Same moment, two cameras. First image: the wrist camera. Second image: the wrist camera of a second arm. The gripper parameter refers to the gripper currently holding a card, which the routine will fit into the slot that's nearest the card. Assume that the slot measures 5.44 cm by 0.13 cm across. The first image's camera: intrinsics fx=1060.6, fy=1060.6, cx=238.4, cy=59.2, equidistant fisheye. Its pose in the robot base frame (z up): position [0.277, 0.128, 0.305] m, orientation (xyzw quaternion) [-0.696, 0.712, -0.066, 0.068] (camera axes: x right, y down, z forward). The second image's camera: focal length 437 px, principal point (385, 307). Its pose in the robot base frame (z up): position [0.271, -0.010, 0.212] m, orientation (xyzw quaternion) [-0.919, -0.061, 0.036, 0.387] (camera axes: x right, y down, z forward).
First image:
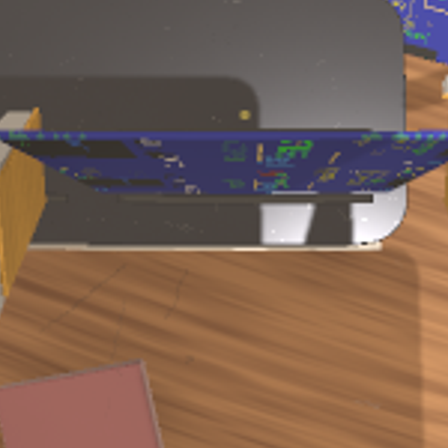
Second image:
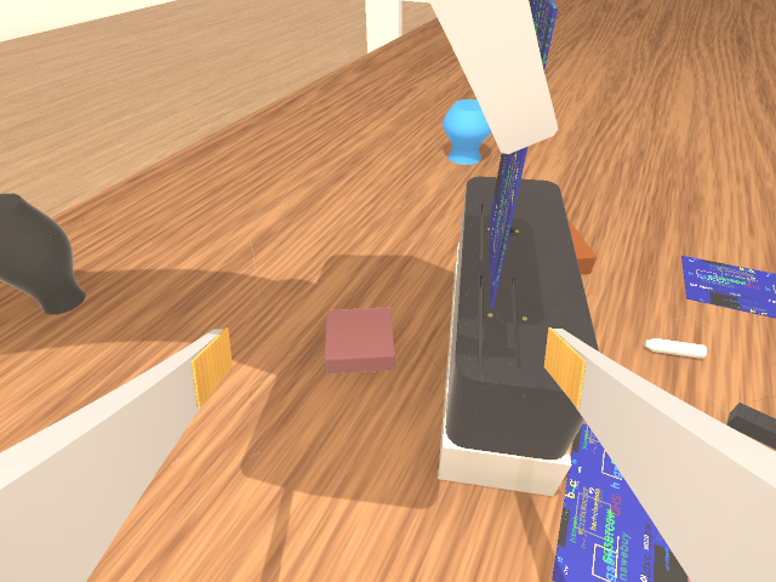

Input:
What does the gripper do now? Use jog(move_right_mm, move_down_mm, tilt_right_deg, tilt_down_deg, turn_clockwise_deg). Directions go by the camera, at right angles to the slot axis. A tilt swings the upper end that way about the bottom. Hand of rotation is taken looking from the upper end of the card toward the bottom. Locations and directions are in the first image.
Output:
jog(0.0, -0.2, 0, 0, 0)
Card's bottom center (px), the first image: (244, 191)
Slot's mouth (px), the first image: (244, 199)
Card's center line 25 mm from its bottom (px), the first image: (244, 180)
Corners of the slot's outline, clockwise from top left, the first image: (123, 195), (366, 195), (366, 201), (123, 201)
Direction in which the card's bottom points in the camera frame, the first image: [0.01, 0.19, 0.98]
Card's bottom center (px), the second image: (491, 259)
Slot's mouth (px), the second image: (481, 314)
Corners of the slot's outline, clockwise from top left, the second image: (480, 275), (483, 276), (482, 362), (478, 361)
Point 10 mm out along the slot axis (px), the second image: (484, 297)
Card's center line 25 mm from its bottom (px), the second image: (502, 202)
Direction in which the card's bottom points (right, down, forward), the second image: [0.02, 0.72, 0.70]
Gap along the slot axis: 30 mm
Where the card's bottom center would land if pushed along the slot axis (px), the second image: (480, 314)
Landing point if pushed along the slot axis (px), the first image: (244, 200)
